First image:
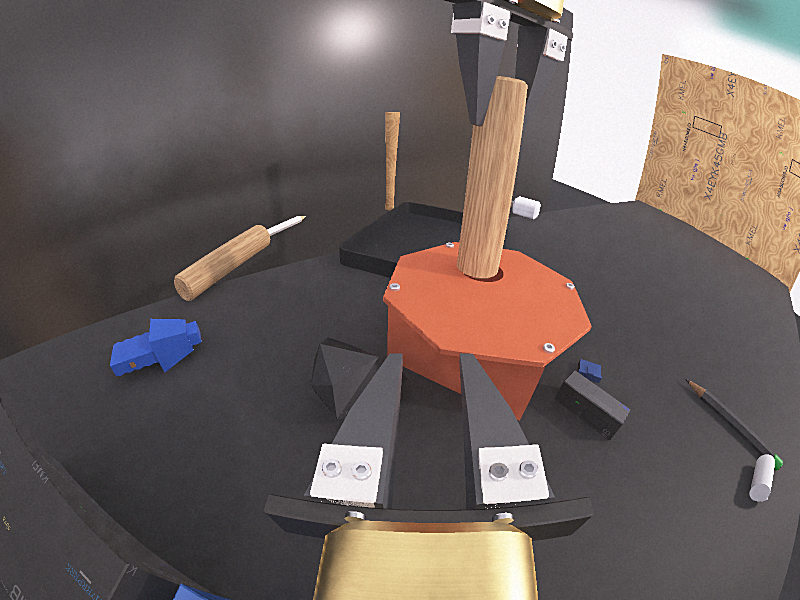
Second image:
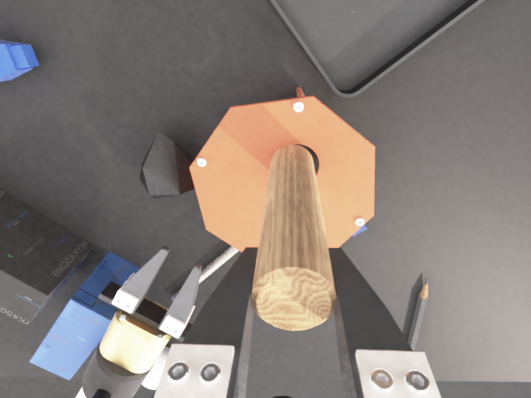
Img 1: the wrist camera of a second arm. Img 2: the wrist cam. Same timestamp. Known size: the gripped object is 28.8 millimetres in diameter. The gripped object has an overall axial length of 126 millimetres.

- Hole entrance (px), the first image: (481, 270)
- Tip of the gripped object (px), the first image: (476, 269)
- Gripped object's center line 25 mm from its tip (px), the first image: (482, 236)
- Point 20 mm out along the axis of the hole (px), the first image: (486, 243)
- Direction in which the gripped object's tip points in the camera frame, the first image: [-0.04, 0.82, 0.58]
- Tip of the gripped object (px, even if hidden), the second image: (291, 163)
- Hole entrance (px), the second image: (296, 166)
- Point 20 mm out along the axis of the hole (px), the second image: (296, 178)
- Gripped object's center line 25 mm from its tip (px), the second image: (292, 179)
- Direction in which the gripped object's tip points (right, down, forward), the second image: [0.07, -0.47, 0.88]
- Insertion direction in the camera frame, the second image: [0.07, -0.47, 0.88]
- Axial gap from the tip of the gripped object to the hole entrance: 0.2 mm
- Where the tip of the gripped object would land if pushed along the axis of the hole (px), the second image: (291, 163)
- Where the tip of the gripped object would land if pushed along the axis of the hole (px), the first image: (476, 269)
